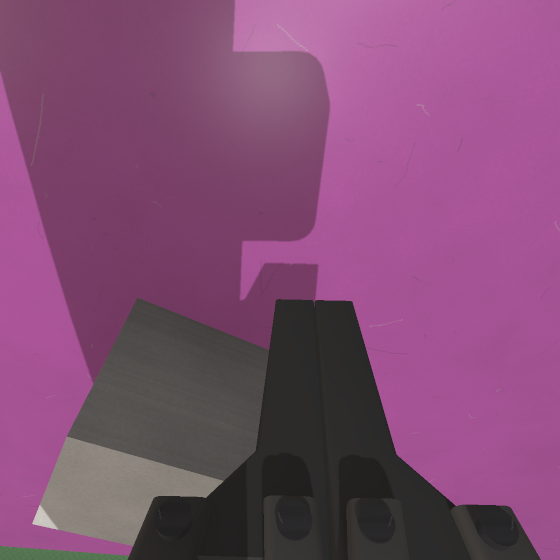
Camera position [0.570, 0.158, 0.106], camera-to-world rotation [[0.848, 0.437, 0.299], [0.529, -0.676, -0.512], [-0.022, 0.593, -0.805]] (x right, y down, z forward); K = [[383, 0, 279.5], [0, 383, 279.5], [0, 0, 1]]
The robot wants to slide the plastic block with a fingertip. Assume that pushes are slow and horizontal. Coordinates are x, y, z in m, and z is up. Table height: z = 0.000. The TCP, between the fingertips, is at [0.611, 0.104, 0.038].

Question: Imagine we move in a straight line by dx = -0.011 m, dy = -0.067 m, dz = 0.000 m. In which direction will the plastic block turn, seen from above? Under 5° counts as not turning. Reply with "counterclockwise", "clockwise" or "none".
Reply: none

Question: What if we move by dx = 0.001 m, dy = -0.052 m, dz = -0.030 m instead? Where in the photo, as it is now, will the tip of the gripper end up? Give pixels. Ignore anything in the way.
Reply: [233, 362]
